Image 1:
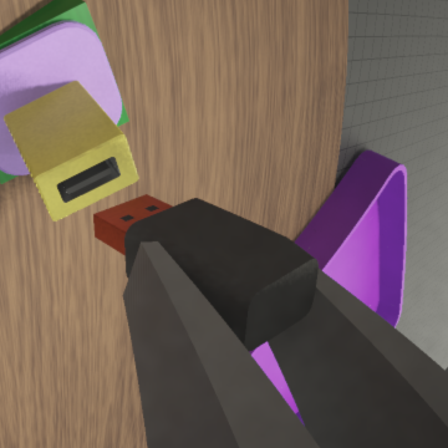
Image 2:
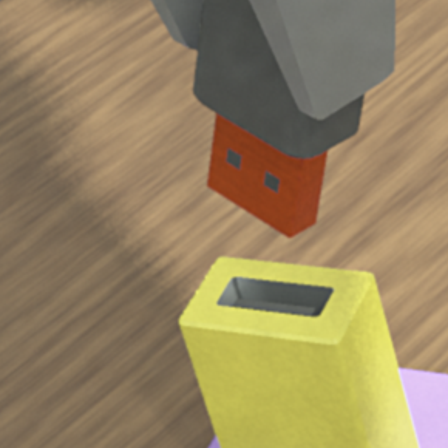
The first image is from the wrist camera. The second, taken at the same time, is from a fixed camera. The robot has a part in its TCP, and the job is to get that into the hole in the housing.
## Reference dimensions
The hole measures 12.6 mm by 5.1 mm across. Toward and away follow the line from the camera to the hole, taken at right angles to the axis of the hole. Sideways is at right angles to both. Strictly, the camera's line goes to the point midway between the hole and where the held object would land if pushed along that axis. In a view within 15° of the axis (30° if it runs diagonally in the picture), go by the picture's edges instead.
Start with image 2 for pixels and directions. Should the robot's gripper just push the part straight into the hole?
No. Tilt the part's back end 19.7 degrees to the left and 3.0 degrees away from the viewer, pivoting on its tip. Twist it 18.4 degrees anticlockwise, as seen from its back end. Shift the part 1.3 mm to the left and 0.9 mm away from the viewer. Then slide it straight in.
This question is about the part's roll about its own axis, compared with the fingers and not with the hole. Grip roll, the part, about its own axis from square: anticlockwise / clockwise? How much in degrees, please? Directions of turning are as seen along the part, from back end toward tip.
Anticlockwise, 13.4 degrees
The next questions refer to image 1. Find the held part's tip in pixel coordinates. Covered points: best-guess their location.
(121, 215)
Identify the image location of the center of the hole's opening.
(89, 180)
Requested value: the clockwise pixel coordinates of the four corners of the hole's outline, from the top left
(55, 184), (114, 155), (121, 175), (64, 204)
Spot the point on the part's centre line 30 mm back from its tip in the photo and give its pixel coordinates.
(243, 281)
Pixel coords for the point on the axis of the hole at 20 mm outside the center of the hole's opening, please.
(127, 243)
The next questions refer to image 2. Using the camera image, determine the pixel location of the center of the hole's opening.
(274, 296)
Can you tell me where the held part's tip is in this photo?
(260, 205)
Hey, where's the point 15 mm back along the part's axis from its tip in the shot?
(277, 89)
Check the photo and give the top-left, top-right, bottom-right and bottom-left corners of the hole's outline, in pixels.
(232, 275), (336, 287), (319, 318), (214, 305)
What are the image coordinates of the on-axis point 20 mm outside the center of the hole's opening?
(231, 152)
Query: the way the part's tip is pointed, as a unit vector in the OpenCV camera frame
[-0.03, 0.86, 0.50]
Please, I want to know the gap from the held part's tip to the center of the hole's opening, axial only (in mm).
12.9 mm
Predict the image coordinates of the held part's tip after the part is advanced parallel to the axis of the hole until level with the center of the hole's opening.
(287, 298)
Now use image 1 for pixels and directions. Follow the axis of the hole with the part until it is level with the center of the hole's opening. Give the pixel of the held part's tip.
(96, 176)
